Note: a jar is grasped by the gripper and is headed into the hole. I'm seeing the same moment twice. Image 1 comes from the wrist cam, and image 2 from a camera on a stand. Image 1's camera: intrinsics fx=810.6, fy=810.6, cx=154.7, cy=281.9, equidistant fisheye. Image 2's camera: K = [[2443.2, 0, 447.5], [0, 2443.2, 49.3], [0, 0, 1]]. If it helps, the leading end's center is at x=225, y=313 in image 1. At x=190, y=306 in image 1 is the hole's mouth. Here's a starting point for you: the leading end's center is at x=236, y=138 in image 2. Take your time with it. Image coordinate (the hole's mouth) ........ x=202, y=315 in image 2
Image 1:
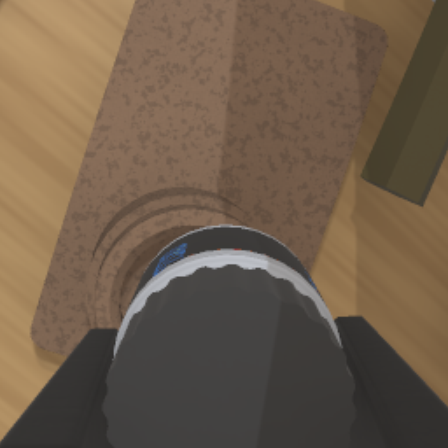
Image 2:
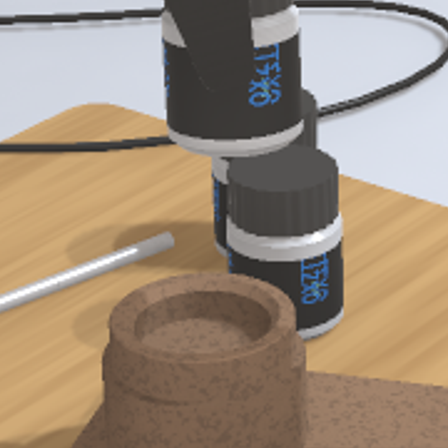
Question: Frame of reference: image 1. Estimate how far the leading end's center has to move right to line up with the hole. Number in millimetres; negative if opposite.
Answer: -2
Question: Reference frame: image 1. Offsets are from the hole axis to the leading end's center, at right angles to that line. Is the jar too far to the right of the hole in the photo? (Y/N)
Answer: Y
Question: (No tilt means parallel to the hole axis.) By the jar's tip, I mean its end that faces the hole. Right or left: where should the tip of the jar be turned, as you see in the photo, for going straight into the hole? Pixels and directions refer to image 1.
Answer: left
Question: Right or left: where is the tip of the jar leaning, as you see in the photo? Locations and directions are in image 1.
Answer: right
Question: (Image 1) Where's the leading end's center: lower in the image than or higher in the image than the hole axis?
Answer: Higher
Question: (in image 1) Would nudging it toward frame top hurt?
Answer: Yes
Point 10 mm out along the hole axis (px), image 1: x=195, y=318
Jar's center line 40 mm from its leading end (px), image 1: x=229, y=410
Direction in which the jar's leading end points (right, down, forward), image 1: [0.07, -0.21, 0.98]
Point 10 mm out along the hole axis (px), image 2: x=200, y=272
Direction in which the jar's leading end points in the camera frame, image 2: [0.02, 0.96, 0.28]
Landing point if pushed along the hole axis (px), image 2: x=243, y=317
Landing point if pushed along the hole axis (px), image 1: x=200, y=264
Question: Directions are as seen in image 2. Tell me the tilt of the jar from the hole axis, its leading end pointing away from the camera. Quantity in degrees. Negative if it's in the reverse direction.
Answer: -6
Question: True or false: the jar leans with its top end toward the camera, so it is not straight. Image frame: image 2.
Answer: False
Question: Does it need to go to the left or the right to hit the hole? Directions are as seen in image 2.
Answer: left
